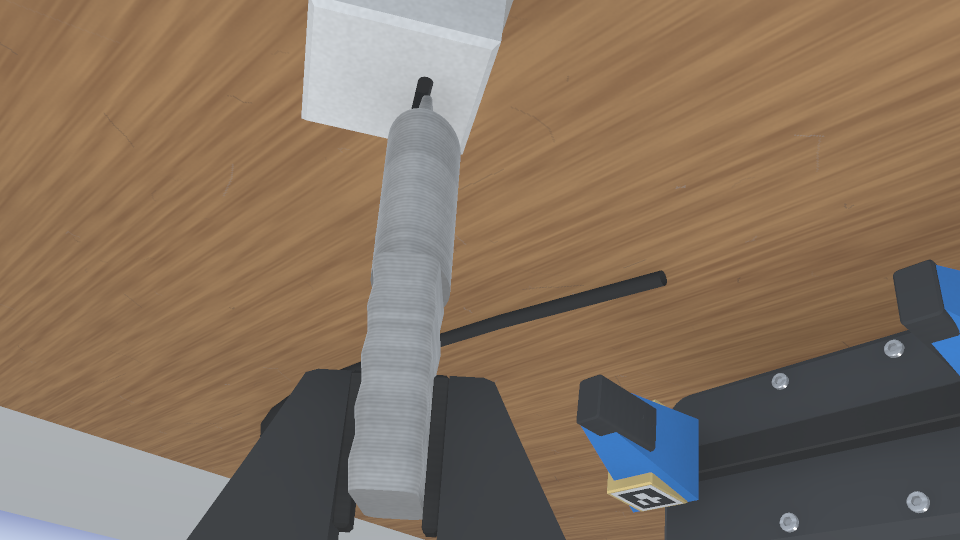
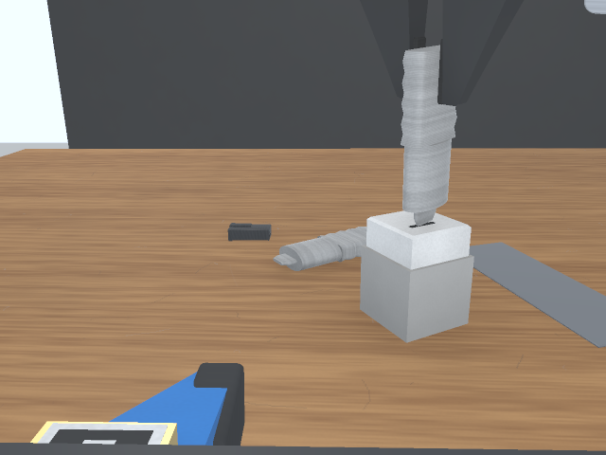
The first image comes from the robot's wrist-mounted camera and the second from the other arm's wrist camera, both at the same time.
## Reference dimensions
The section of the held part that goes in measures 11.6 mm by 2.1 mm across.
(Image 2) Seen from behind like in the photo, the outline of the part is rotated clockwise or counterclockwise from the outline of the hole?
counterclockwise

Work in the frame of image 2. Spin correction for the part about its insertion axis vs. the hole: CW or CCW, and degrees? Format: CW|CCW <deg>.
CW 12

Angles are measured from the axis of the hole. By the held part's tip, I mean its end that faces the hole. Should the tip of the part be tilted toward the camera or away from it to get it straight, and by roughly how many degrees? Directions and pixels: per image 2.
Toward the camera, 6°

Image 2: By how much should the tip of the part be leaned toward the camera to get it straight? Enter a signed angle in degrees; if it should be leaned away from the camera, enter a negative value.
6°

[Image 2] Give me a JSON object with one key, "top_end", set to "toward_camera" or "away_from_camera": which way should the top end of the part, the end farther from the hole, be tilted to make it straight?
{"top_end": "away_from_camera"}

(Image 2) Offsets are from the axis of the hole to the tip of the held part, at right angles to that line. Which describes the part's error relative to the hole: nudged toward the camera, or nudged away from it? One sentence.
It's nudged toward the camera.

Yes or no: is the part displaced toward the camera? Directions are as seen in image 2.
Yes

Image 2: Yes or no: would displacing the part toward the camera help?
No

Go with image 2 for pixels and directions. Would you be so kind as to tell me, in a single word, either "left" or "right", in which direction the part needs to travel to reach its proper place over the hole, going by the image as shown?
left

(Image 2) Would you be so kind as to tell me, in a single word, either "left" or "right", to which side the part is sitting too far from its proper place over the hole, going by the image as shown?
right

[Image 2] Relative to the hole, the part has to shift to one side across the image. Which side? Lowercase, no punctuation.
left
